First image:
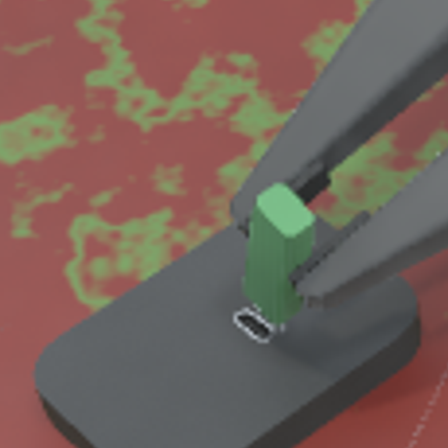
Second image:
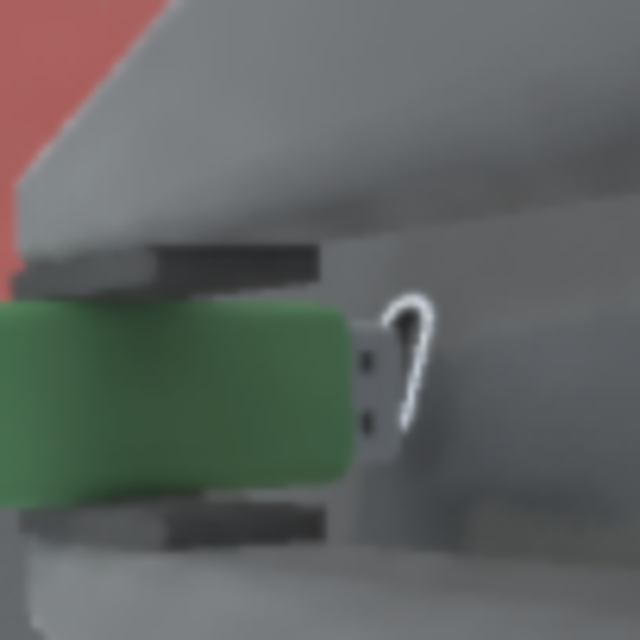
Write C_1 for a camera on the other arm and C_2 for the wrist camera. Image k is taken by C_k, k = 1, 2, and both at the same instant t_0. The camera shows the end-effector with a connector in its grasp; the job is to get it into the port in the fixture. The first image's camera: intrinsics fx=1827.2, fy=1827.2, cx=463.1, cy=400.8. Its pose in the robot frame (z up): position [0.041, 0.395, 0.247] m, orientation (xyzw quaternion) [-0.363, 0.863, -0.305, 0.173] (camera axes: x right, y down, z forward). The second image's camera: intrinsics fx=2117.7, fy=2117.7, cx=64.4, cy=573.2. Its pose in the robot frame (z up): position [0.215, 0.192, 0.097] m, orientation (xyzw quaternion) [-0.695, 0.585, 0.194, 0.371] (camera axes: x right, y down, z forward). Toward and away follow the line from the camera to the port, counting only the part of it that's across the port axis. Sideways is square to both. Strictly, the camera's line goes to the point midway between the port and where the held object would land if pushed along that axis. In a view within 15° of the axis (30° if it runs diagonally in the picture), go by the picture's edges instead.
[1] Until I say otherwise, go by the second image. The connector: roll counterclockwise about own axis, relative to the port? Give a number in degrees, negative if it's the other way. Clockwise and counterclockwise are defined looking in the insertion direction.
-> 0
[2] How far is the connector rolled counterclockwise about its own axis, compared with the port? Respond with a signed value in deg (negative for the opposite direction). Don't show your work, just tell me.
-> 0
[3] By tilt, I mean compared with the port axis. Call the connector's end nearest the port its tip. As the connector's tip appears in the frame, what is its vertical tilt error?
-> Tip tilted up
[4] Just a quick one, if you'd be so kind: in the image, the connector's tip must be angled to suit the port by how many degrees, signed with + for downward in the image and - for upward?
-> +20°
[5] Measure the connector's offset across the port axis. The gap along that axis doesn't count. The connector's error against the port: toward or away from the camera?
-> Toward
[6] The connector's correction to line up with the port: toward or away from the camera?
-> Away
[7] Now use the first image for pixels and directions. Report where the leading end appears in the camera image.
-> (269, 316)
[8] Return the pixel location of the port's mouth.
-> (254, 325)
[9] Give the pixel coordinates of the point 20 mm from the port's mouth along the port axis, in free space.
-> (236, 249)
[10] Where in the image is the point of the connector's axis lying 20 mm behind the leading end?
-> (277, 265)
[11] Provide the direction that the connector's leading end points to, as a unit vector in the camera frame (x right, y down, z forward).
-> [-0.16, 0.41, 0.90]
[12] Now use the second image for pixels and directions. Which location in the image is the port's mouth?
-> (396, 369)
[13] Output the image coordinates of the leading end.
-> (388, 392)
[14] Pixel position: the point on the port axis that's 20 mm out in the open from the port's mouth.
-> (183, 245)
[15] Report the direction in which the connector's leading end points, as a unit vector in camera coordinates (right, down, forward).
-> [0.76, -0.08, 0.65]
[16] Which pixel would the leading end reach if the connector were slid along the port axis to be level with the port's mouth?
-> (415, 407)
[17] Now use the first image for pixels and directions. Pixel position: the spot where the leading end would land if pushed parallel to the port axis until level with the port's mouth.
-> (272, 326)
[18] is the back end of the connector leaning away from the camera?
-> no
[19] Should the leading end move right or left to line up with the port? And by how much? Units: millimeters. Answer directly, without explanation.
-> 3.2 mm left
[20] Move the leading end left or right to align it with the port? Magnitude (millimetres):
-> 3.2 mm left
